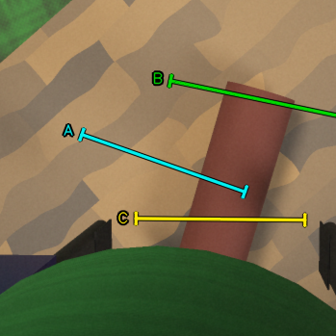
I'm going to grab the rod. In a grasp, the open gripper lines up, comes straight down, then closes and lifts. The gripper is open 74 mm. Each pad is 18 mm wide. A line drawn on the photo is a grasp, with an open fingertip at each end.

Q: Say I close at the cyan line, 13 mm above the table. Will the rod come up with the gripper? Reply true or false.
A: false
